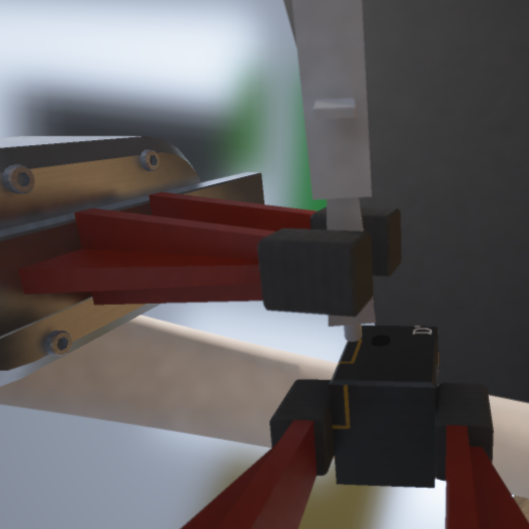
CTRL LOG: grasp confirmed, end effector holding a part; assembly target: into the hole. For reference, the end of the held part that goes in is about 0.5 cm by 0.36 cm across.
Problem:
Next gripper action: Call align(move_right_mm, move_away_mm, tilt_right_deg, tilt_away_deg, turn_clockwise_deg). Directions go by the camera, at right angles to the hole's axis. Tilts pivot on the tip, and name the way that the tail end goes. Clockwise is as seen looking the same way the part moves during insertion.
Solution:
align(5.8, 6.8, 1, 7, 11)

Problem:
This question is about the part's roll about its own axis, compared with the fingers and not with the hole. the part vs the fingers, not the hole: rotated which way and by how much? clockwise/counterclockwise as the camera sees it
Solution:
counterclockwise, 20°

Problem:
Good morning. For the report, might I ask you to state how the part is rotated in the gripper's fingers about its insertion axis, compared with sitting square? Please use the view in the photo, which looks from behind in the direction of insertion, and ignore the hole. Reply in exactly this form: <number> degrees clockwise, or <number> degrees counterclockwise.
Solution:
20 degrees counterclockwise
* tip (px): (353, 335)
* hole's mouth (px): (380, 340)
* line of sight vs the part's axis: 57°
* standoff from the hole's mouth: 5 mm
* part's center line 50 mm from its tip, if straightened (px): (338, 75)
